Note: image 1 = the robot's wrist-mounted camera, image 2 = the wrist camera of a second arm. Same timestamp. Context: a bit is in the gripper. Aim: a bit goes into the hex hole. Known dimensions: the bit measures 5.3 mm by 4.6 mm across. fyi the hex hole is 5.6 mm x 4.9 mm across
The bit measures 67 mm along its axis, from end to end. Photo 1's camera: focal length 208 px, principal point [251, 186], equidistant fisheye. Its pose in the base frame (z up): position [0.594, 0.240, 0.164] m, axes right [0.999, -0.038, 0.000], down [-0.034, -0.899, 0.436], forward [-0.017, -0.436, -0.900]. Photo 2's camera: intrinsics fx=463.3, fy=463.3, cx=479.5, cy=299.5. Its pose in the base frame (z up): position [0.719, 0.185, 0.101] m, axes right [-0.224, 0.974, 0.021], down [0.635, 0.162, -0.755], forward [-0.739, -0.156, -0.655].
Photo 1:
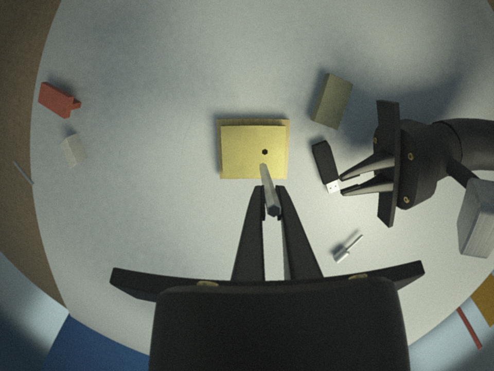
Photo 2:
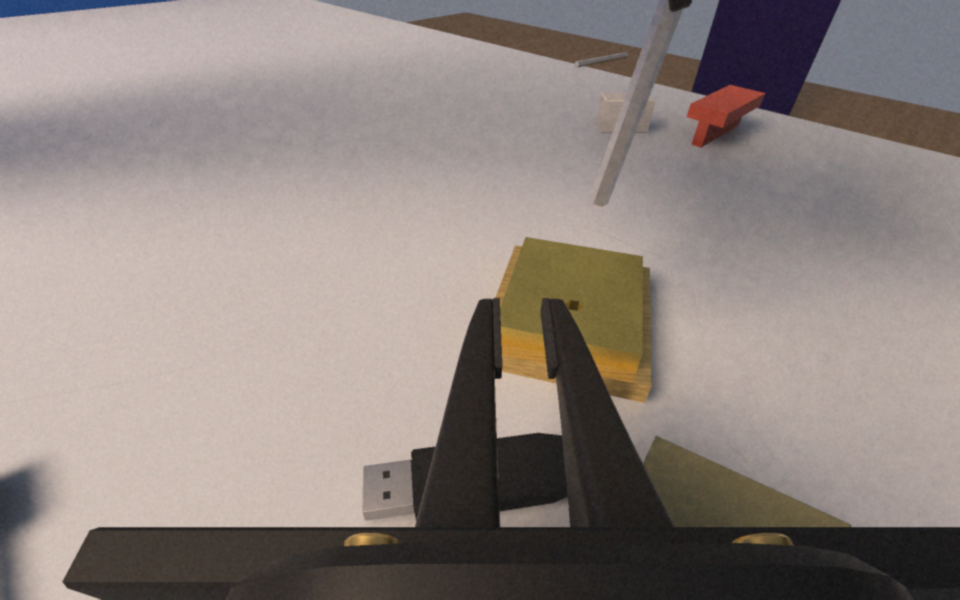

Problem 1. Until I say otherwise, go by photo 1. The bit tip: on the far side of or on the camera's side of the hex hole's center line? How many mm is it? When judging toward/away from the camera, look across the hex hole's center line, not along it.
camera's side, 1 mm
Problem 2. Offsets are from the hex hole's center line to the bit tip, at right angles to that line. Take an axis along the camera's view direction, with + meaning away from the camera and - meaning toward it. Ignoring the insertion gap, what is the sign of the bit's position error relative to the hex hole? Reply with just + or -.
-
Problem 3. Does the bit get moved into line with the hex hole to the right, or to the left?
right
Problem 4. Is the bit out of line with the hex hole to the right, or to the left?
left
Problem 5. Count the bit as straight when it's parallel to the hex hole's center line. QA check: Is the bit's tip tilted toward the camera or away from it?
The tip is tilted 7° away from the camera.
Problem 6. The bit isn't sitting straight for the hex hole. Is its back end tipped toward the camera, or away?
Toward
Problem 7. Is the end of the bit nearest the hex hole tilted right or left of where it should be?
left
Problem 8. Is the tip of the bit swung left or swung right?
It's swung left.
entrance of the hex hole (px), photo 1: [264, 151]
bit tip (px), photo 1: [262, 166]
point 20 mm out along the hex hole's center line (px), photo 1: [266, 159]
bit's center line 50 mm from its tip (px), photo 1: [269, 193]
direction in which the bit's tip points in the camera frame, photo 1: [0.00, -0.31, 0.95]
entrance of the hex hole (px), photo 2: [574, 305]
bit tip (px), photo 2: [598, 202]
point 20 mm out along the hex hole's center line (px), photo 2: [584, 254]
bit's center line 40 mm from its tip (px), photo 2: [656, 44]
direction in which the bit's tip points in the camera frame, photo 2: [-0.15, 0.72, 0.68]
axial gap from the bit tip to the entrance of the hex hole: 35 mm
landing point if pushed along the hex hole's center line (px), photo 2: [577, 299]
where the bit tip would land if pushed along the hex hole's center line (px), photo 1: [260, 151]
